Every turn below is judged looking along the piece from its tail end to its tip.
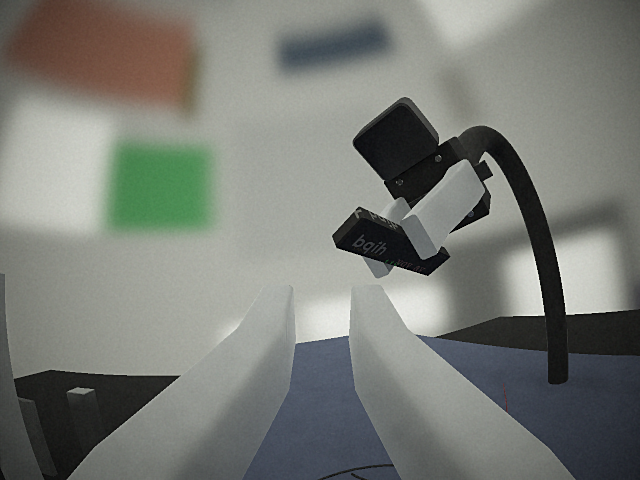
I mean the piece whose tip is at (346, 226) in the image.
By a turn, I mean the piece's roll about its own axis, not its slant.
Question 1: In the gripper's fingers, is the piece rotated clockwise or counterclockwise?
clockwise

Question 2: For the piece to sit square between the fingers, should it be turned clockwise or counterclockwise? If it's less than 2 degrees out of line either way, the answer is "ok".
counterclockwise
